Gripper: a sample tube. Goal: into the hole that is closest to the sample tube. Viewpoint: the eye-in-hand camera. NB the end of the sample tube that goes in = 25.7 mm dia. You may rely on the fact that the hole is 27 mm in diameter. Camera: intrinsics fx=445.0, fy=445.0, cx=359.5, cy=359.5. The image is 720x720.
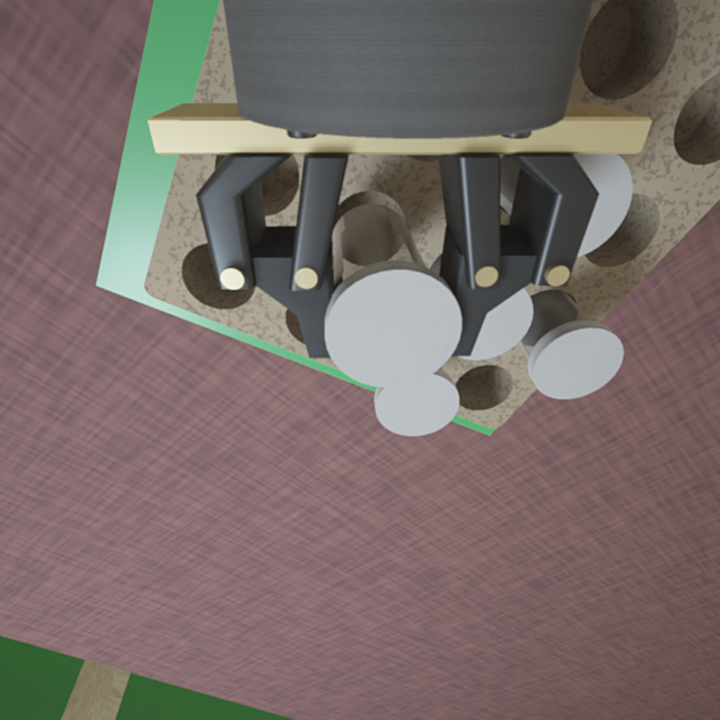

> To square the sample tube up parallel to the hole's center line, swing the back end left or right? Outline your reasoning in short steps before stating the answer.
Tip at (370, 242)
50 mm back along its center line: (390, 320)
If it were straight, that would be at (382, 322)
The difference has a component of 8.1 px right
At about 4.25 px/mm, that's 8.1 / 4.25 = 1.9 mm
Its back end leans asin(1.9 / 50) = 2° that way, so its tip points left
Answer: left
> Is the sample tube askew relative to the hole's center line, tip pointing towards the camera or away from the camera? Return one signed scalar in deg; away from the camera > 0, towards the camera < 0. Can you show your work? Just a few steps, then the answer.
Tip at (370, 242)
50 mm back along its center line: (390, 320)
If it were straight, that would be at (382, 322)
The difference has a component of 1.2 px towards the camera
At about 3.61 px/mm, that's 1.2 / 3.61 = 0.3 mm
Its back end leans asin(0.3 / 50) = 0° that way
Answer: 0
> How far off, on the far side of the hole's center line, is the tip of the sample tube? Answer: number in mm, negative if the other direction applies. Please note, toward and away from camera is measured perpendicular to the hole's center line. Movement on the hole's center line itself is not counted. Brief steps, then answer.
Tip at (370, 242), hole at (368, 230)
Gap along the axis ≈ 12.4 mm
Pushed straight in, it lands at (368, 229)
Its miss has a component of 1.1 px towards the camera
Scale that way ≈ 2.79 px/mm
Offset = 1.1 / 2.79 = 0.4 mm
Answer: -0.4
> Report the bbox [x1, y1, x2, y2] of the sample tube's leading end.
[334, 207, 405, 275]
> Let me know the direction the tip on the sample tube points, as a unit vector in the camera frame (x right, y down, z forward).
[-0.08, -0.58, 0.81]
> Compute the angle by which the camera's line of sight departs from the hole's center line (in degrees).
20°
